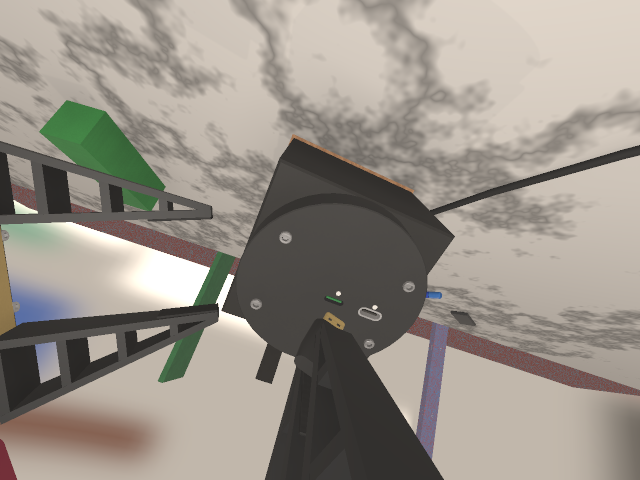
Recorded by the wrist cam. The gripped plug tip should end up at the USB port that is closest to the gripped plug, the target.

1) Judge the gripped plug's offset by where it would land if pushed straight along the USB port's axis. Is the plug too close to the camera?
No.
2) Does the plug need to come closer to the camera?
Yes.
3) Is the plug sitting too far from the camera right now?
Yes
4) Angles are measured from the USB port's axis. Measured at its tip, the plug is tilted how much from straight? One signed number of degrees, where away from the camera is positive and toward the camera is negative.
+5.5°
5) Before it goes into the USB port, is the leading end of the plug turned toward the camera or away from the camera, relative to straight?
away
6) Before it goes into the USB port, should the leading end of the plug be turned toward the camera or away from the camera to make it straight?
toward
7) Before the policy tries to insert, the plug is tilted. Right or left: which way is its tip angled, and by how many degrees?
Right, 19.3 degrees
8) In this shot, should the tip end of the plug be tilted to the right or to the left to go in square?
It should be tilted to the left.
